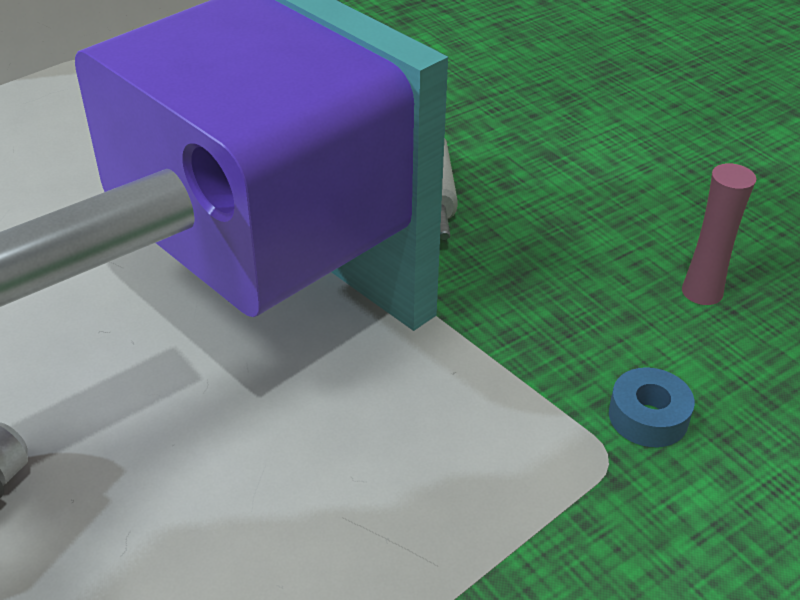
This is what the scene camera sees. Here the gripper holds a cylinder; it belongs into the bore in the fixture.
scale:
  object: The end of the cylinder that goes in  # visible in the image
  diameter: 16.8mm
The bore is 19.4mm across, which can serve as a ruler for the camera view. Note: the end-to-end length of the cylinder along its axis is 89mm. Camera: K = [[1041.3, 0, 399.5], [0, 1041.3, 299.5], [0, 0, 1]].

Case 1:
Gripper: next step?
Swing the cylinder's rear end 4° down in the image and 4° towards the camera, pivoting on its leading end. Shift the cylinder 2 mm towards the camera. Then push it straight in.
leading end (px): (178, 198)
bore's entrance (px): (207, 183)
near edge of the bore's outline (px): (222, 175)
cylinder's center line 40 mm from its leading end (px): (34, 255)
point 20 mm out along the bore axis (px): (144, 214)
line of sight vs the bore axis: 65°
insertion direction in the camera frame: [0.72, -0.46, 0.52]
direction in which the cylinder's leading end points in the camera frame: [0.78, -0.40, 0.48]
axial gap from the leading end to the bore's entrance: 9 mm
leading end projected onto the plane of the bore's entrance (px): (205, 185)
